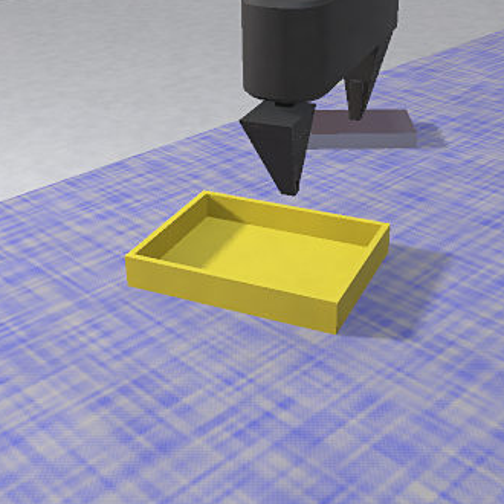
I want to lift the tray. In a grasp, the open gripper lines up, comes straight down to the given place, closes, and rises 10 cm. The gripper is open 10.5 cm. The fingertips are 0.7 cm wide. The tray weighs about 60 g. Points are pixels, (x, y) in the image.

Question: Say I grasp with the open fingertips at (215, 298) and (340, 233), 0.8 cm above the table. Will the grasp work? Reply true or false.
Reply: false
